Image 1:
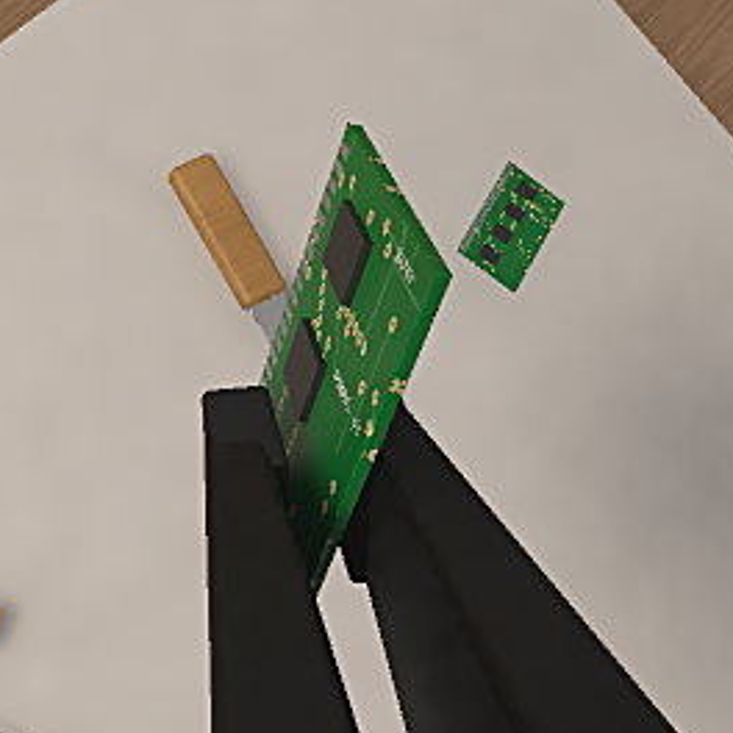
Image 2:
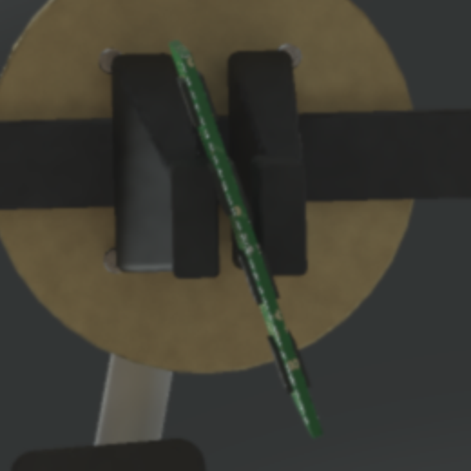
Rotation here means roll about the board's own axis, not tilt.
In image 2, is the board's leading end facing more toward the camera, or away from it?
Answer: Toward

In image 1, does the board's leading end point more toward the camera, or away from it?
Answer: Away

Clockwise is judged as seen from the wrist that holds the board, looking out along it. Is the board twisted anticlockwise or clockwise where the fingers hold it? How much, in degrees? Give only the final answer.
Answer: 18° clockwise
